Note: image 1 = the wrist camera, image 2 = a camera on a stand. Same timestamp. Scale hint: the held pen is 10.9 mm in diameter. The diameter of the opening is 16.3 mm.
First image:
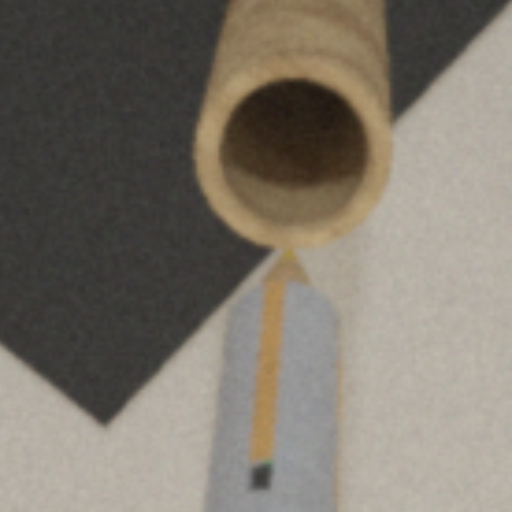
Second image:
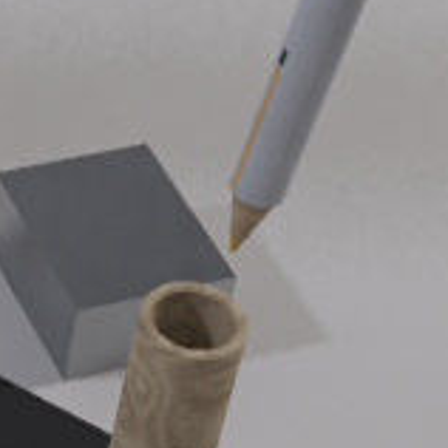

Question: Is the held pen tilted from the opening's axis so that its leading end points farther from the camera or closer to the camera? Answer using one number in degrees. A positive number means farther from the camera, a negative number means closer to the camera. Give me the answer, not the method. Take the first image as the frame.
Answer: -6
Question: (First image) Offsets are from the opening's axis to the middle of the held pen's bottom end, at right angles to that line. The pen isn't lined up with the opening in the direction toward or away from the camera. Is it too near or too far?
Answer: Too far
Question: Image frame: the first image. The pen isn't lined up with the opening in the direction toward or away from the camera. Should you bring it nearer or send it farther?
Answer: Nearer
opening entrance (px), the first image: (293, 155)
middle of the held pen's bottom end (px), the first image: (289, 253)
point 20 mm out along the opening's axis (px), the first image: (287, 218)
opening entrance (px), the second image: (194, 318)
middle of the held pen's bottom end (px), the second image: (232, 250)
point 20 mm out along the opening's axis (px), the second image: (212, 245)
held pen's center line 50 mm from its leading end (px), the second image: (313, 48)
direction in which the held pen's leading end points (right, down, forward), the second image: [-0.15, 0.72, 0.67]
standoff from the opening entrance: 18.2 mm
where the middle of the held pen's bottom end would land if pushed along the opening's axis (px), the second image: (215, 317)
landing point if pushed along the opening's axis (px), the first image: (294, 193)
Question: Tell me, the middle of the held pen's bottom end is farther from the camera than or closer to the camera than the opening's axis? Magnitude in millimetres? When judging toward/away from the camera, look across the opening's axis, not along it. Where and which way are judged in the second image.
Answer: farther, 1.8 mm
